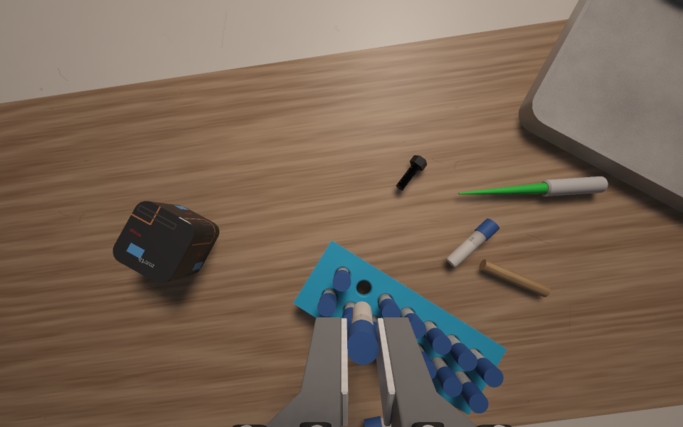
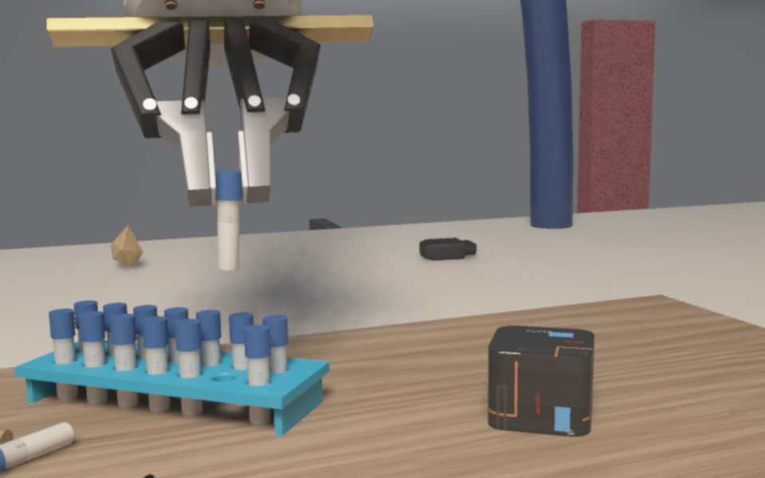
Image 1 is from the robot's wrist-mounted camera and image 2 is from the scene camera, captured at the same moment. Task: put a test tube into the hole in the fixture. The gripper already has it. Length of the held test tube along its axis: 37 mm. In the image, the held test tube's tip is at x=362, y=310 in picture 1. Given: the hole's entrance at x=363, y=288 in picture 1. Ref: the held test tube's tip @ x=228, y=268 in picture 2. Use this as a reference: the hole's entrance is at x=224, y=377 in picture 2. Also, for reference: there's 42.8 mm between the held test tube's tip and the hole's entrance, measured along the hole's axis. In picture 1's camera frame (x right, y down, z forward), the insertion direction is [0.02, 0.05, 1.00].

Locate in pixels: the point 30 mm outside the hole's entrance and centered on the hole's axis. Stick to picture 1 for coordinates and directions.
x=367, y=302
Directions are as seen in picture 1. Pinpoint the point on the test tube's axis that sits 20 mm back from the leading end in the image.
x=362, y=327
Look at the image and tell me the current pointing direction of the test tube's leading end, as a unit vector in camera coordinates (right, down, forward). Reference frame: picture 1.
[0.07, 0.05, 1.00]
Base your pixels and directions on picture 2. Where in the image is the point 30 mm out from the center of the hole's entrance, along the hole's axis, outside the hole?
x=220, y=302
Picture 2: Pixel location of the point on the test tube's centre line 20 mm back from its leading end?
x=228, y=216
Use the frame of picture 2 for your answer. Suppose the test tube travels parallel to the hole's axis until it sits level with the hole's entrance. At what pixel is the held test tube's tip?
x=233, y=376
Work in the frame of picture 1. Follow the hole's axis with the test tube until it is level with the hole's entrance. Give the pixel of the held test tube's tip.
x=358, y=288
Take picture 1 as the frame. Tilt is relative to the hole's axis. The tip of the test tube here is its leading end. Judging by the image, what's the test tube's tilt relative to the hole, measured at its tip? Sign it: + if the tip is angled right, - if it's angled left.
3°
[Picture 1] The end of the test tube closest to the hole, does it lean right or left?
It leans right.
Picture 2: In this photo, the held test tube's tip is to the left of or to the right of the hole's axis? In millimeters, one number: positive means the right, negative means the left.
3.5
